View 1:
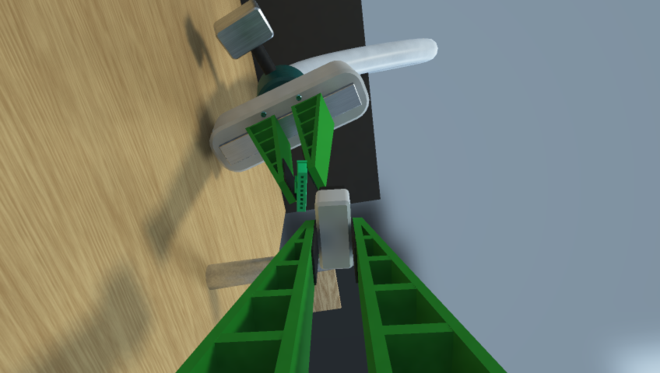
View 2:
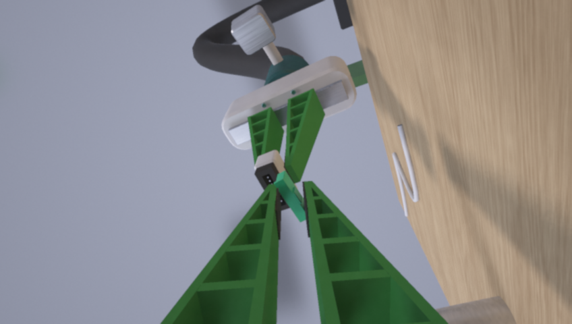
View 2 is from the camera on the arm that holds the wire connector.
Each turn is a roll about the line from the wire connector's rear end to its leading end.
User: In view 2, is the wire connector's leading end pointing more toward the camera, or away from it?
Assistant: away
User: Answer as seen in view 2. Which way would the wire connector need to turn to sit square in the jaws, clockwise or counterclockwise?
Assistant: clockwise
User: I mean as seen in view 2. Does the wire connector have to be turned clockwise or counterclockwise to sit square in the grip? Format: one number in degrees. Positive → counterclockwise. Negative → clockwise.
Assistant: -27
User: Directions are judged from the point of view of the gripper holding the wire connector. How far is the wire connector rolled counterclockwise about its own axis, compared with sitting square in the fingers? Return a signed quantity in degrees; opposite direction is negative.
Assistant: 27
